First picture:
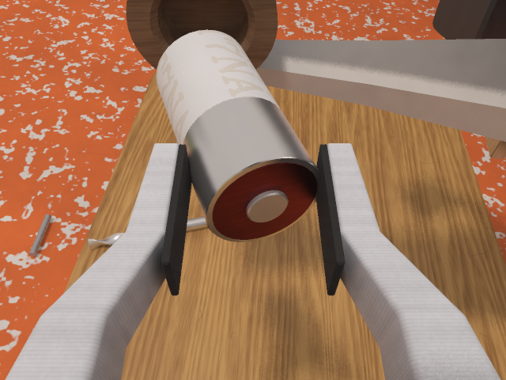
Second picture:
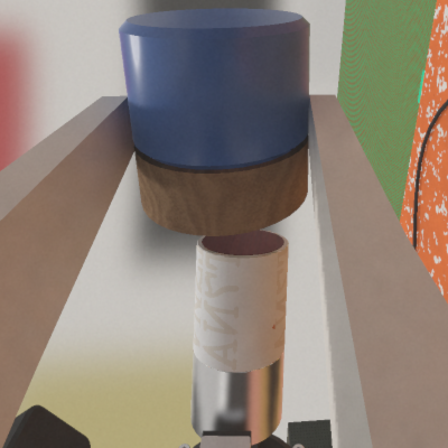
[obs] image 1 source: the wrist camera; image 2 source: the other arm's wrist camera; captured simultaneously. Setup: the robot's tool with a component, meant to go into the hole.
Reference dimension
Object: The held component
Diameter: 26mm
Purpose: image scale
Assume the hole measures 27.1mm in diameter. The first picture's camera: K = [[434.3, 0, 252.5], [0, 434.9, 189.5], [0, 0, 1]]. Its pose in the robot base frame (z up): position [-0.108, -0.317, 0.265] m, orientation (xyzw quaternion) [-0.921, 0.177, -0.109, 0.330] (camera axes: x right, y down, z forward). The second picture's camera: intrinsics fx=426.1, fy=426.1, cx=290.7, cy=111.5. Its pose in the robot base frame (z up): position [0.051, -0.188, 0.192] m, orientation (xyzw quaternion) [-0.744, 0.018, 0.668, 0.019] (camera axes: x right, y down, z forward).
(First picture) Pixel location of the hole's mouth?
(203, 26)

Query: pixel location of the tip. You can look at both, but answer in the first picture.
(202, 73)

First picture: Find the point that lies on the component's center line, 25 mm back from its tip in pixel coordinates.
(229, 129)

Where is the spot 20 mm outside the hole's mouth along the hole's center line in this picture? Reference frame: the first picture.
(199, 68)

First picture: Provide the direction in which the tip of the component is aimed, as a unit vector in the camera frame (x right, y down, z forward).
[-0.34, -0.71, 0.61]

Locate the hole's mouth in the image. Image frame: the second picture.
(226, 187)

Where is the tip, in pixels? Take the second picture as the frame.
(243, 240)

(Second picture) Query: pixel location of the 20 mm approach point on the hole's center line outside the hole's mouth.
(230, 248)

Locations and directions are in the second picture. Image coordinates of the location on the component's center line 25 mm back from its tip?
(240, 327)

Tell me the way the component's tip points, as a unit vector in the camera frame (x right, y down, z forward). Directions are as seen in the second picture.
[0.04, -1.00, -0.01]

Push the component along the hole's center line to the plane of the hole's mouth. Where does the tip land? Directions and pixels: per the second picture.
(241, 187)

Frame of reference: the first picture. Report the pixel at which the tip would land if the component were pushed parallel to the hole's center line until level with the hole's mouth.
(204, 38)

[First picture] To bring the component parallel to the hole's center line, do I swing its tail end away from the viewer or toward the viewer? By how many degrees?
6° away

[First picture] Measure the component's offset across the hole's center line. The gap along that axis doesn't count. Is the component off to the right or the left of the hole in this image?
The right

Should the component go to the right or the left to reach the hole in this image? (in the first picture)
The left

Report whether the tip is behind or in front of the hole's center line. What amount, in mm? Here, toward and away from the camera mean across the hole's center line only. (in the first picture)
4 mm behind

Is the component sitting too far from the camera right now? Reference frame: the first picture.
Yes

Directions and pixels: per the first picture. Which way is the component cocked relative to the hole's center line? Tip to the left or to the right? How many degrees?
18° left

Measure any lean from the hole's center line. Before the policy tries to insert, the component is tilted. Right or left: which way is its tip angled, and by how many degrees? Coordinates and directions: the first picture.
Left, 18 degrees

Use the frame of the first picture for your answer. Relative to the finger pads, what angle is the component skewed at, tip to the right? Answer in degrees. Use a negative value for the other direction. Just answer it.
-20

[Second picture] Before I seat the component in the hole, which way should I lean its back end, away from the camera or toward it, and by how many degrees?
Away from the camera, by 18 degrees.

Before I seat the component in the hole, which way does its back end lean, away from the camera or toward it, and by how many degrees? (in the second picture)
Toward the camera, by 18 degrees.

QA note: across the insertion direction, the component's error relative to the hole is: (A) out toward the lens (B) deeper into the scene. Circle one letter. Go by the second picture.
A
